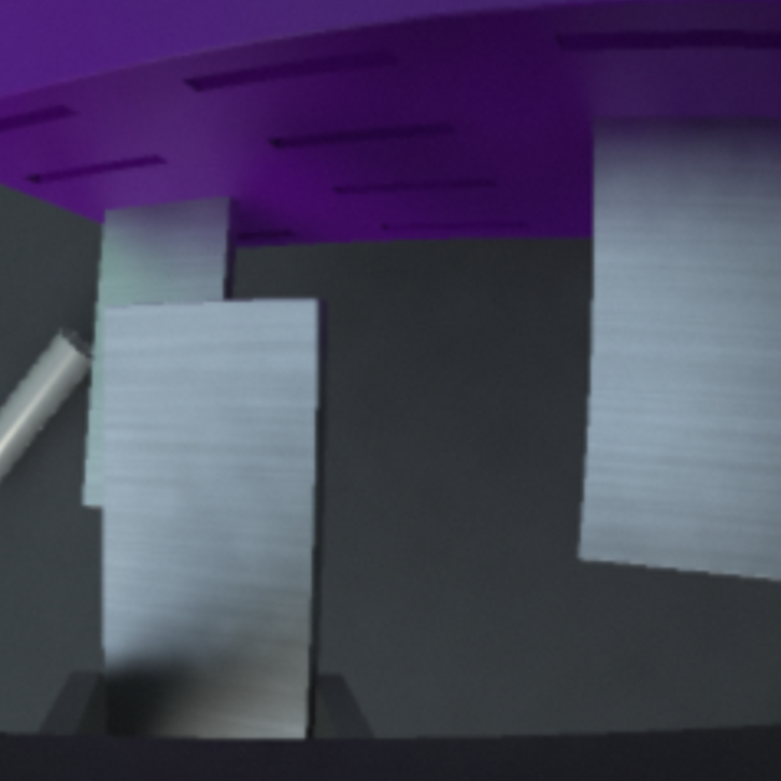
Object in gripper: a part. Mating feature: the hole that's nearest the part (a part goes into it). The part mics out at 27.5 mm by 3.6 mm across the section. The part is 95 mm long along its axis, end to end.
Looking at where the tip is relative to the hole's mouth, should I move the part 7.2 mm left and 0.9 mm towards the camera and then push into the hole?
Not yet. That move goes the wrong way. Swing the part's back end 3° left and 5° towards the camera, pivoting on its tip. Twist it 5° counterclockwise, as seen from its back end. Move the part 7.2 mm right and 0.9 mm towards the camera. Then push it straight in.

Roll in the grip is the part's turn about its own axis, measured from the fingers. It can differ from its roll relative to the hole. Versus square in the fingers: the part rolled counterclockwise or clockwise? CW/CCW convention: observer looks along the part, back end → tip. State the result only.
Counterclockwise
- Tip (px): (211, 302)
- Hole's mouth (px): (286, 70)
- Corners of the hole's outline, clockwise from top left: (180, 80), (388, 49), (401, 64), (197, 92)
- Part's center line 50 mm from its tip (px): (206, 713)
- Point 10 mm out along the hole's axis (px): (282, 143)
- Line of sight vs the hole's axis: 65°

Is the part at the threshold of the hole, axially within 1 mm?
No
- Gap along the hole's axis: 30.2 mm
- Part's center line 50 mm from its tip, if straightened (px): (183, 722)
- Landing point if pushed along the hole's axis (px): (228, 69)
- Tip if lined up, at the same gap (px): (273, 305)
